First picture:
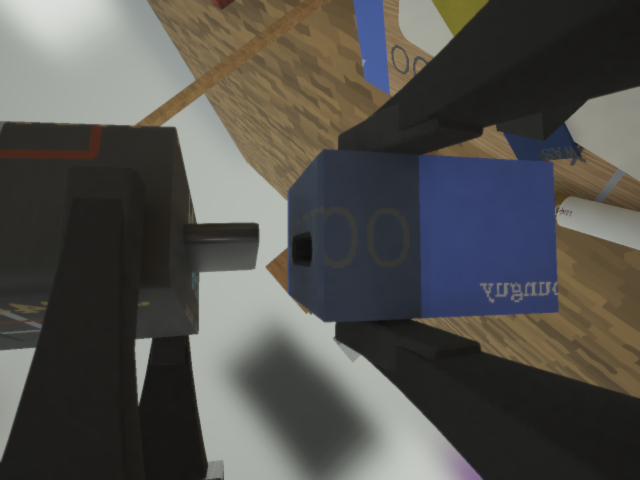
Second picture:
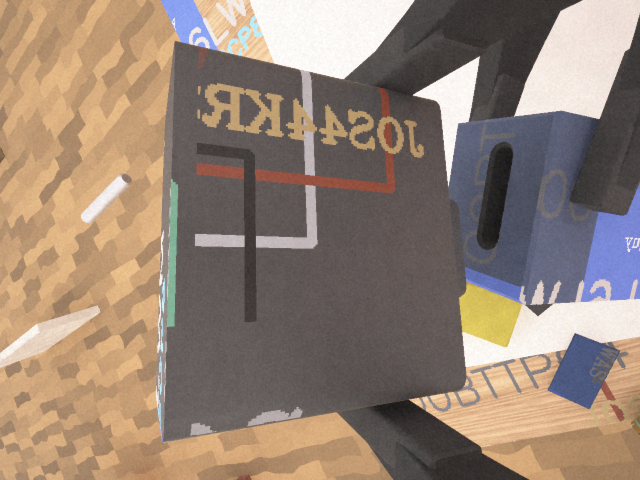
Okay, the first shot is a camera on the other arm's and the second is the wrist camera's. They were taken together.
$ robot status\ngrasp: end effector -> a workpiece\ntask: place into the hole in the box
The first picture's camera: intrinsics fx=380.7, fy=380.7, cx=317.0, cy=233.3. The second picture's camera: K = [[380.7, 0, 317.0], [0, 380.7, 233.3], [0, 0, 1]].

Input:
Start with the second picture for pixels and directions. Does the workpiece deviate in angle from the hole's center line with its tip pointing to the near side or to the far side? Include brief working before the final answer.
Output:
Tip at [455, 247]
50 mm back along its center line: [257, 242]
If it were straight, that would be at [255, 242]
The difference has a component of 2.3 px to the near side
At about 1.24 px/mm, that's 2.3 / 1.24 = 1.9 mm
Its rear end leans asin(1.9 / 50) = 2° that way, so its tip points to the far side
Final answer: Far side

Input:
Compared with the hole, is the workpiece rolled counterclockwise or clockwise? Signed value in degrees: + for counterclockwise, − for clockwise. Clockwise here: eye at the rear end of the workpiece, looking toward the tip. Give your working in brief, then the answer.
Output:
Across its tip, its midline runs from [450, 202] to [459, 295]
Matched to the hole, that would run from [463, 201] to [447, 292]
So it's rolled about 20° counterclockwise
Final answer: 20

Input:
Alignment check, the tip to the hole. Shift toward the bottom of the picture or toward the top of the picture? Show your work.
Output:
Tip at [455, 247], hole at [494, 196]
Gap along the axis ≈ 9.2 mm
Pushed straight in, it lands at [483, 248]
Its miss has a component of 51.8 px toward the bottom of the picture
Scale that way ≈ 3.97 px/mm
Offset = 51.8 / 3.97 = 13.0 mm
Final answer: Up

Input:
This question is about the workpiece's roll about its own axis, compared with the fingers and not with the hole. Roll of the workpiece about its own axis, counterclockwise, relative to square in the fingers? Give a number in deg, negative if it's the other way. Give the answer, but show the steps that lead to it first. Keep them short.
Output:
Across its tip, its midline runs from [450, 202] to [459, 295]
Square in the fingers, that would run from [456, 200] to [454, 294]
So it's rolled about 9° counterclockwise
Final answer: 9

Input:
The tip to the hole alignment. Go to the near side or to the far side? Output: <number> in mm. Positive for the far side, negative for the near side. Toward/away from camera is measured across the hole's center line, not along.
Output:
-2.0

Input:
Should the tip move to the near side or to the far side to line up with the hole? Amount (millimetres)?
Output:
Near side, 2.0 mm
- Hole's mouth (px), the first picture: [300, 249]
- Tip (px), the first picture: [256, 248]
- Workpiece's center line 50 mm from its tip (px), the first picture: [34, 256]
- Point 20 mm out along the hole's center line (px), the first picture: [209, 249]
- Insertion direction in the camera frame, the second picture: [0.93, 0.03, 0.38]
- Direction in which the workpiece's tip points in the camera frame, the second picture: [0.91, 0.04, 0.41]
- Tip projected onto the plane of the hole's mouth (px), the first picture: [292, 248]

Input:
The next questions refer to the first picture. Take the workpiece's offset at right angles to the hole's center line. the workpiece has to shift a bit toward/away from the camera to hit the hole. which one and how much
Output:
toward, 13.2 mm

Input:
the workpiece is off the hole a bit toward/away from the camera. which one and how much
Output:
away, 13.2 mm
